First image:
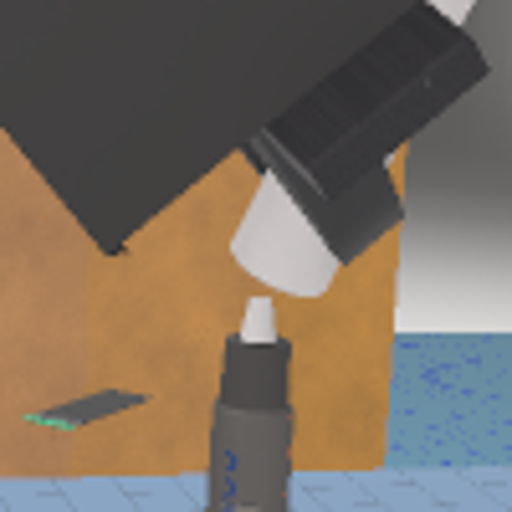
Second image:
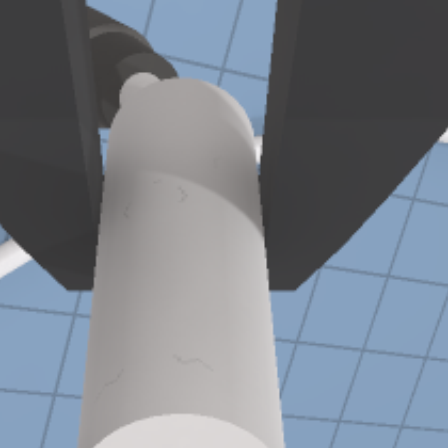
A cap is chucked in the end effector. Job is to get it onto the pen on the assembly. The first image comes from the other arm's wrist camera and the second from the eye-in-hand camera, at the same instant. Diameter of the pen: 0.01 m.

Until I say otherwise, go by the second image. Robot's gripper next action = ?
Swing the cap's back end 23° to the right and 10° toward the top of the picture, pivoting on its leading end. Move the cap 2.7 mm toward the top of the picture. Then guide it straight on.
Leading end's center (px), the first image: [277, 268]
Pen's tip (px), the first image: [260, 298]
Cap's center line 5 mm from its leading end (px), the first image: [292, 237]
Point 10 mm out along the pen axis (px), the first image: [265, 226]
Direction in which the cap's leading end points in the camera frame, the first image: [-0.41, 0.87, 0.28]
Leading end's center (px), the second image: [181, 146]
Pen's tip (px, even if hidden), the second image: [163, 109]
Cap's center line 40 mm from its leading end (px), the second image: [181, 380]
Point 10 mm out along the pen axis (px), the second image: [204, 135]
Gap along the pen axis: 4.0 mm
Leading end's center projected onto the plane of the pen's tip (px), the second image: [165, 135]
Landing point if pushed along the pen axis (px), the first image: [275, 296]
